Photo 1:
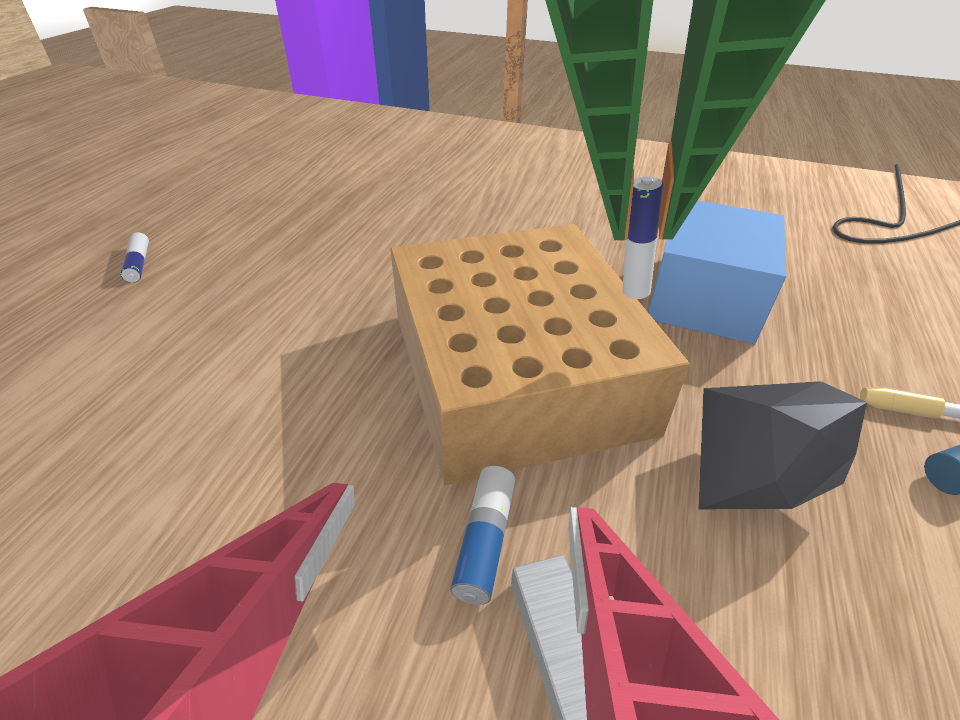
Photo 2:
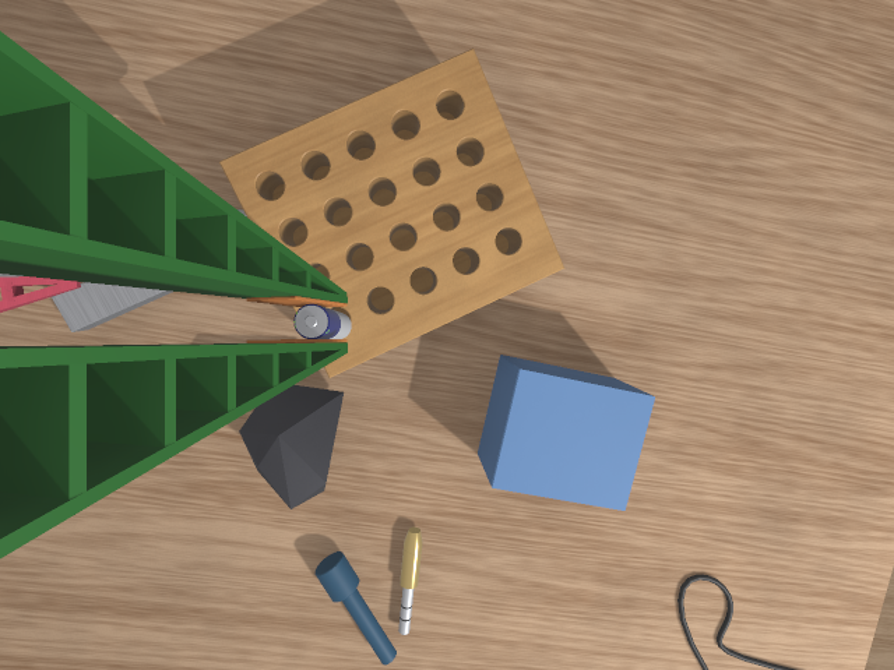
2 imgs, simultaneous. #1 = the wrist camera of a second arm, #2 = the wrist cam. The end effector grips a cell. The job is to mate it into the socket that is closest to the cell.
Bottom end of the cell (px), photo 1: x=636, y=291
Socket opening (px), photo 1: x=624, y=348
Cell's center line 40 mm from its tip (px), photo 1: x=645, y=194
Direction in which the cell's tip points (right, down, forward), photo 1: [0.11, 0.73, 0.68]
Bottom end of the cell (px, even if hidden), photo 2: x=337, y=325
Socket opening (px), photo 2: x=336, y=320
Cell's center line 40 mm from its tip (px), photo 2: x=314, y=322
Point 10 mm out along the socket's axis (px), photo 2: x=333, y=322
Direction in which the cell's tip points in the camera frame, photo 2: [-0.06, 0.01, 1.00]
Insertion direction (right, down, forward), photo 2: [-0.09, -0.11, 0.99]
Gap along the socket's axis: 0.026 m
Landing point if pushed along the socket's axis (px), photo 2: x=346, y=320
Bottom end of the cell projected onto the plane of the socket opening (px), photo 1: x=623, y=342

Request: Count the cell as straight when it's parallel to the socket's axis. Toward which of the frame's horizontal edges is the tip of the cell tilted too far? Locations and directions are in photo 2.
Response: Toward the bottom edge

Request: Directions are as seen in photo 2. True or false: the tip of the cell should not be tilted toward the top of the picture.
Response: False

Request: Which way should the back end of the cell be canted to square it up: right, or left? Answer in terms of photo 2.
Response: It should be canted right.

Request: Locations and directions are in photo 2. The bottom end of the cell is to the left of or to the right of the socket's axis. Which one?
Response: Right

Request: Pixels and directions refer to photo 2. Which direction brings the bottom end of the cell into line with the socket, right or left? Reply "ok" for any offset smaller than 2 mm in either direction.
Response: Left

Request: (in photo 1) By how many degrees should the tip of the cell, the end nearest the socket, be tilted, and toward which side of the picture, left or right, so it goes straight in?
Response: 7° to the left

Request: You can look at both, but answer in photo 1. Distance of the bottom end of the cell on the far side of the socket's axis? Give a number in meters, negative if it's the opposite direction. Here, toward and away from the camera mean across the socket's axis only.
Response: +0.004

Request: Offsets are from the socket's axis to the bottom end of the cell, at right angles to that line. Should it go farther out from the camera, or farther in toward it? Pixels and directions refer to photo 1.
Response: Farther in toward the camera, 4 mm.
